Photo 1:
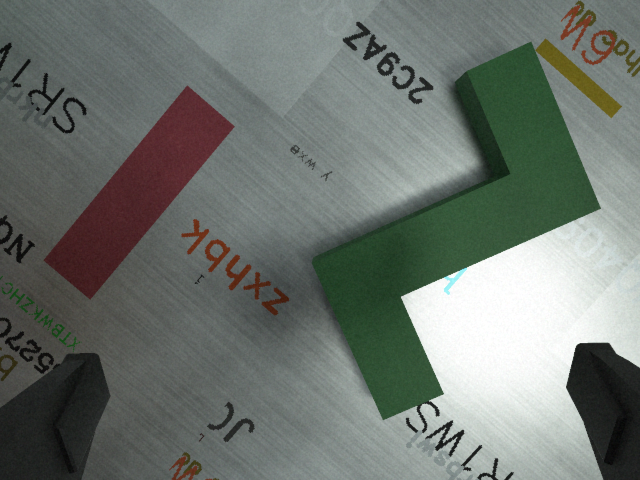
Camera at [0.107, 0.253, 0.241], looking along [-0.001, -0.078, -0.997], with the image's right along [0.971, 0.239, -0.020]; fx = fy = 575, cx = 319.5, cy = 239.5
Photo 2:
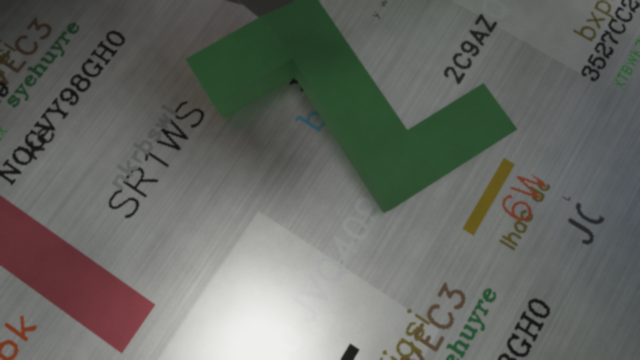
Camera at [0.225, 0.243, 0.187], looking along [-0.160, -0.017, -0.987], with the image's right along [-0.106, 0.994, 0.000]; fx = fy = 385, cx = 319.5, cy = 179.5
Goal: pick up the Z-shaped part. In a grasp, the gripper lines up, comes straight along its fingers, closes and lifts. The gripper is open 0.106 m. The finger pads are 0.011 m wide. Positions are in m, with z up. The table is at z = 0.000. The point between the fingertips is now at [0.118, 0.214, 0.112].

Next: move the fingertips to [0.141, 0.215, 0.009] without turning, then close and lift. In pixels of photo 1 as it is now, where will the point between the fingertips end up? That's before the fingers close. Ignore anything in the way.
[390, 306]

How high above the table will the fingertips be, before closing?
0.009 m

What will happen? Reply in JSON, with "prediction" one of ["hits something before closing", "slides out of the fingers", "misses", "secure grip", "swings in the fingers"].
{"prediction": "secure grip"}

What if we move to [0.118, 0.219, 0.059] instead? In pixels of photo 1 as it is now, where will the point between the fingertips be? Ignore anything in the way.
[337, 307]

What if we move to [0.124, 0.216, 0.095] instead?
[361, 351]
